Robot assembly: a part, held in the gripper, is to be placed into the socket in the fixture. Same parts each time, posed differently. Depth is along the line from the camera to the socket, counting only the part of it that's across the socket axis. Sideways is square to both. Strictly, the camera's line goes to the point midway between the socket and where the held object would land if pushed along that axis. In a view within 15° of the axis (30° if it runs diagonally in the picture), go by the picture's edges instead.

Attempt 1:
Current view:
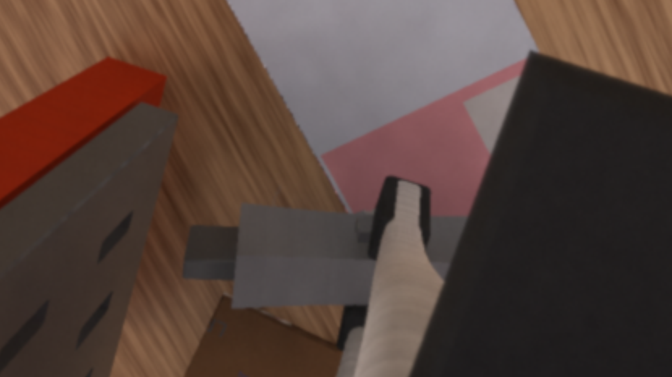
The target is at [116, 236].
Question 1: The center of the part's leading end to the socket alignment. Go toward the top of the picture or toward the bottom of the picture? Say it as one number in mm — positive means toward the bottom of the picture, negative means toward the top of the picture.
+1
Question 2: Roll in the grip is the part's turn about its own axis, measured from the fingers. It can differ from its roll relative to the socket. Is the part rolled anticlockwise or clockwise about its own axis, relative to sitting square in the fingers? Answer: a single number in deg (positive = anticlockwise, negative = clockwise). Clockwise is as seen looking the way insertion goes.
-1
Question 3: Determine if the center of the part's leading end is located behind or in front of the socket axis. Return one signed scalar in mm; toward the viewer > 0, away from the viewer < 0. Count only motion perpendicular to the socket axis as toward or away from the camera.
-4
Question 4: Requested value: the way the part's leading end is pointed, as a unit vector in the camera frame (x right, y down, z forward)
[-0.98, -0.09, -0.19]

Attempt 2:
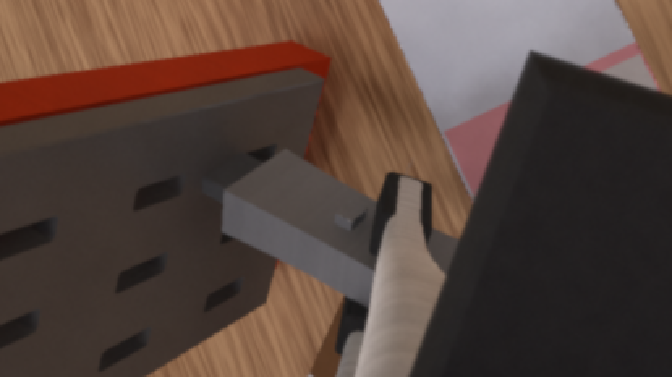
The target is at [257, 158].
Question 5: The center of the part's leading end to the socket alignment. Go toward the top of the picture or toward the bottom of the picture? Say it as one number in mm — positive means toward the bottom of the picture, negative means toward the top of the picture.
-6
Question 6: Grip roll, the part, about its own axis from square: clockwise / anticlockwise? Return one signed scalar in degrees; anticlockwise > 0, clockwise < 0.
+15
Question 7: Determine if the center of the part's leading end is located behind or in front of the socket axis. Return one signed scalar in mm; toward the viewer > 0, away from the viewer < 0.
+10
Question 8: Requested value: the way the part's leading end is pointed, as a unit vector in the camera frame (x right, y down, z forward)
[-0.85, -0.33, 0.41]

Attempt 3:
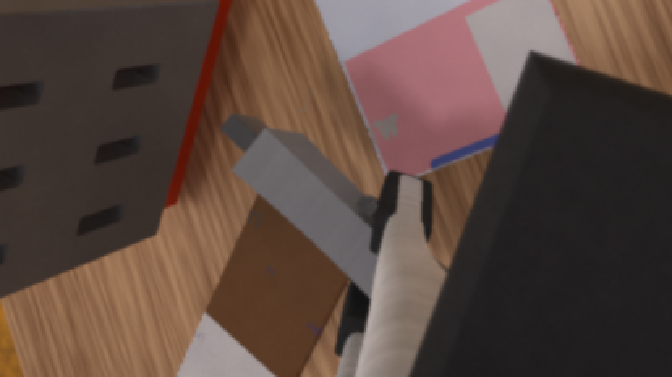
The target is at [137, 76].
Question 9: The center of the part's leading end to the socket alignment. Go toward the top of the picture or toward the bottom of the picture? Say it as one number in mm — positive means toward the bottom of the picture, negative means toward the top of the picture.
+2
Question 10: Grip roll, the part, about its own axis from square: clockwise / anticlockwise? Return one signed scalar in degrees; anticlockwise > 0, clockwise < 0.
-19
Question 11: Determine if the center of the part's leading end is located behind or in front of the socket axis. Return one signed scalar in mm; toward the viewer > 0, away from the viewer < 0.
-4
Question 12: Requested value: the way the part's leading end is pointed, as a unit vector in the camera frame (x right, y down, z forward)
[-0.74, -0.59, 0.31]

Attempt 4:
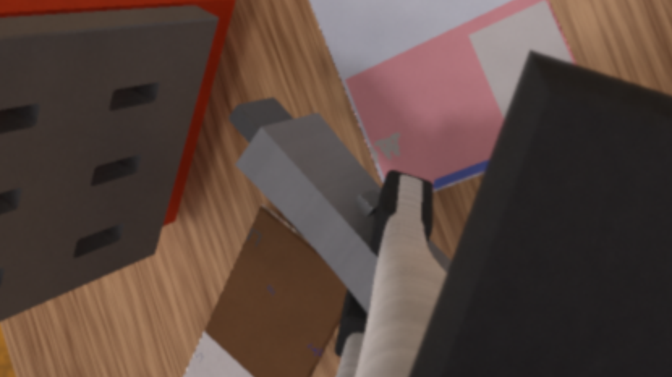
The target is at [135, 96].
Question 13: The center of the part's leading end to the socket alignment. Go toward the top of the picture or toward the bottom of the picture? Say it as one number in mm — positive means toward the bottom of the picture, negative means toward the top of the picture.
+9
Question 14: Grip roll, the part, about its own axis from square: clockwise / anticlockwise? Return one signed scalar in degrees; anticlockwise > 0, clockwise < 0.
0
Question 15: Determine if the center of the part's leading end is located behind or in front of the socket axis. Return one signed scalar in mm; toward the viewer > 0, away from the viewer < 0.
-5
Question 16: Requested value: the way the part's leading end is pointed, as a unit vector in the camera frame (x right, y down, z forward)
[-0.68, -0.65, 0.33]

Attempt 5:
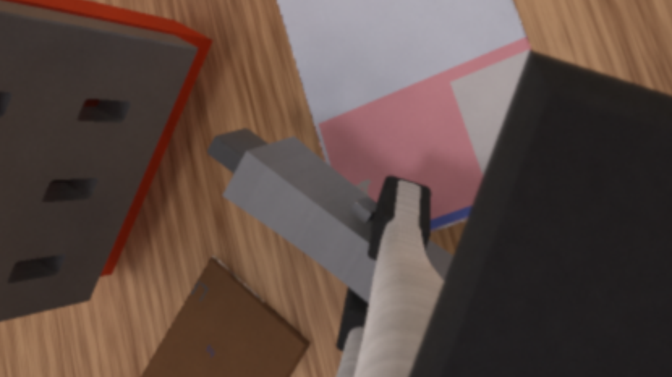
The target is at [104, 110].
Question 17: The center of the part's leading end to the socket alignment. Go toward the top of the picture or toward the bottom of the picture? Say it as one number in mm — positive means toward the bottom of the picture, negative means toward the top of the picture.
+7
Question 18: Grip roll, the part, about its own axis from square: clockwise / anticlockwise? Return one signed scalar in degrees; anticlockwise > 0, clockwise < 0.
-5
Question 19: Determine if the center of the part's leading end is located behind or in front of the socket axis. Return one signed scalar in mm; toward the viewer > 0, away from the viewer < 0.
-9
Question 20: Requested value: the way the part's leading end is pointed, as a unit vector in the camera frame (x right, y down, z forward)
[-0.81, -0.52, 0.28]

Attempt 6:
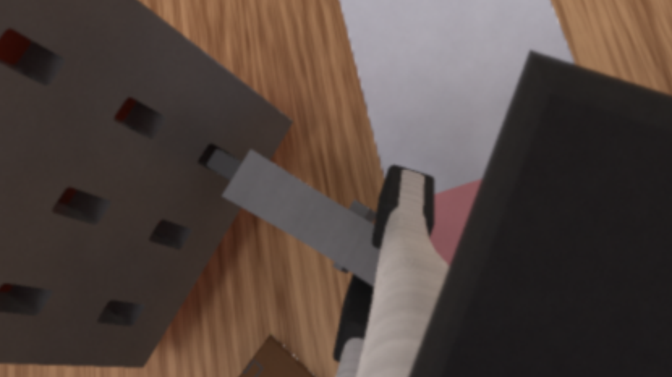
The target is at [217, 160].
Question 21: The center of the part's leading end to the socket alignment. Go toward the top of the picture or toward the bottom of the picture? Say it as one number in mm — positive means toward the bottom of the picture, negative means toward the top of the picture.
0
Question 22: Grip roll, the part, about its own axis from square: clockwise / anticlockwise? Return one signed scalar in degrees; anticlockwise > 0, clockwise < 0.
-30
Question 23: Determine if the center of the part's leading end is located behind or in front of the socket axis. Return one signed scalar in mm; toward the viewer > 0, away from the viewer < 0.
0
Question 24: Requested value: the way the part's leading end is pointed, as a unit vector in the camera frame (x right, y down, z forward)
[-0.84, -0.38, 0.40]

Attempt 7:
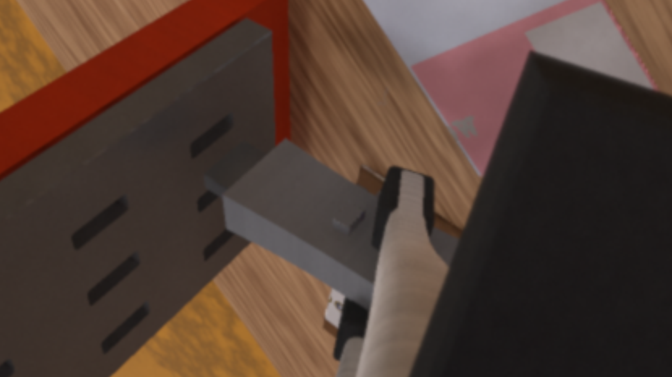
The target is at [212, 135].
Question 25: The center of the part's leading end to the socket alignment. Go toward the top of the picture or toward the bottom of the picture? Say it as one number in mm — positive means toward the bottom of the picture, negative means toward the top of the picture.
-4
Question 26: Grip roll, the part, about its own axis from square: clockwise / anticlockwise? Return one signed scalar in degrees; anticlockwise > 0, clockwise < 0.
+27
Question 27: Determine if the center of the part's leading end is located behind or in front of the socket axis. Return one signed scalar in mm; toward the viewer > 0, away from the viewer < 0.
+2
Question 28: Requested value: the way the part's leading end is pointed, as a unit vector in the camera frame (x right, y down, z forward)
[-0.84, -0.38, 0.40]

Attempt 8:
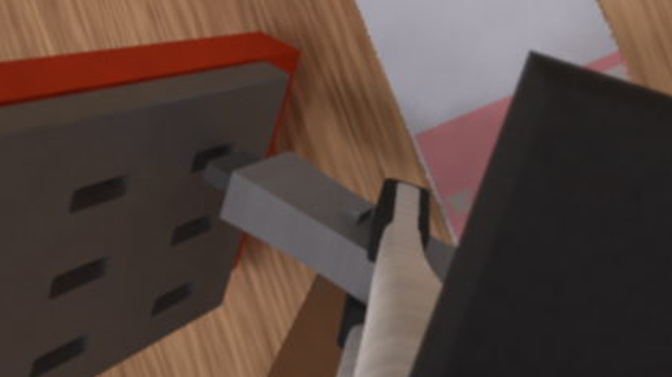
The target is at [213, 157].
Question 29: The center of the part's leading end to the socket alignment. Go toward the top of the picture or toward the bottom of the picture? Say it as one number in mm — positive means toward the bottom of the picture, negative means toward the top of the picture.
0
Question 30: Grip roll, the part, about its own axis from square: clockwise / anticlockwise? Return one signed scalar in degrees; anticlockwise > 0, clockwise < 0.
0
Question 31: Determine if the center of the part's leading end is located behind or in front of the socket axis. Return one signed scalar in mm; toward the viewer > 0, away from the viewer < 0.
0
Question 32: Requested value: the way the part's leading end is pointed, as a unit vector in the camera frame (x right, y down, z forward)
[-0.84, -0.38, 0.40]
